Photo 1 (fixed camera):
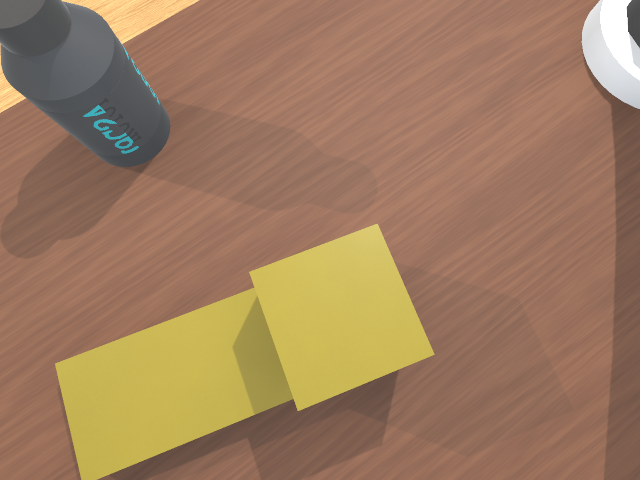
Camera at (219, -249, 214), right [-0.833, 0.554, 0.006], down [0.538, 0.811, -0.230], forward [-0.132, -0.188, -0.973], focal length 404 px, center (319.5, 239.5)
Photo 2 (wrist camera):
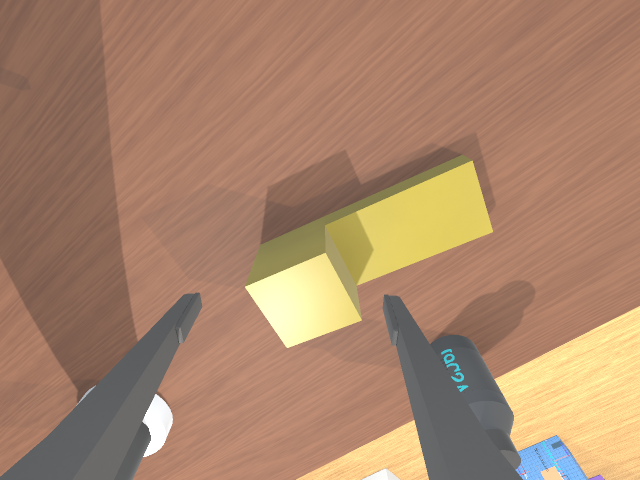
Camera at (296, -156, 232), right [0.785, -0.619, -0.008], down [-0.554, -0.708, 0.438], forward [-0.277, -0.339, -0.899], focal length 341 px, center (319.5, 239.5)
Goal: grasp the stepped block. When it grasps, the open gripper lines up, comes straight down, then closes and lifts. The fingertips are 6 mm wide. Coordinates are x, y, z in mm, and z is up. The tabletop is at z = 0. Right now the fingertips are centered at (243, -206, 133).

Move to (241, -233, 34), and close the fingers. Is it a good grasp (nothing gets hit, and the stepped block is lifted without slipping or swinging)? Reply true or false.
false

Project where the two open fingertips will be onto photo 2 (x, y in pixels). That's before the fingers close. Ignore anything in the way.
(279, 235) and (379, 236)

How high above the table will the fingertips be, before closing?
34 mm
